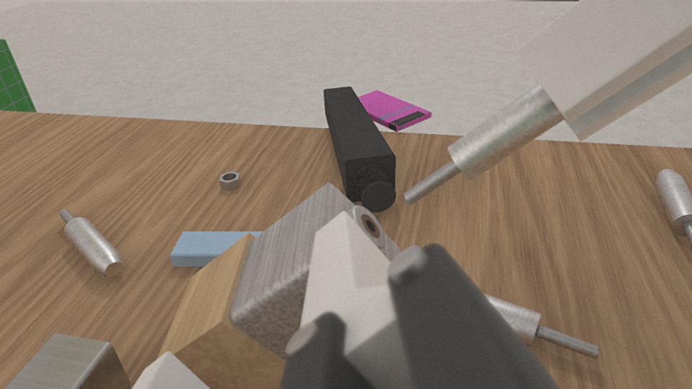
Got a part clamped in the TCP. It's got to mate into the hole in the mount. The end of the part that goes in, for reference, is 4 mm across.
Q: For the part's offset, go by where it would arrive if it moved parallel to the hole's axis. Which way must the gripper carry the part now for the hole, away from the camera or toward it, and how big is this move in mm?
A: Toward the camera, 3.7 mm.

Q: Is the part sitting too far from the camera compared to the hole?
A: Yes

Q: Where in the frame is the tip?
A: (406, 200)

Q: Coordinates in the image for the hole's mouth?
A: (370, 226)

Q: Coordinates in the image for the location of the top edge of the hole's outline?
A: (366, 219)

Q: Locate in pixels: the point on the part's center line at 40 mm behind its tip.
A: (533, 113)

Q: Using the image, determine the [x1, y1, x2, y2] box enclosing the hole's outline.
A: [365, 219, 375, 232]

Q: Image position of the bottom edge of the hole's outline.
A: (374, 232)

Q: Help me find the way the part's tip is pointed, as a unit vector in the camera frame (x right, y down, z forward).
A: [-0.74, 0.54, 0.39]

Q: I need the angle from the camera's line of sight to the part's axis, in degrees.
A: 72°

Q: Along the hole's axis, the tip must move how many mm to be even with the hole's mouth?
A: 11.9 mm

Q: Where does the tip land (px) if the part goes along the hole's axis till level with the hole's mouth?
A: (374, 222)
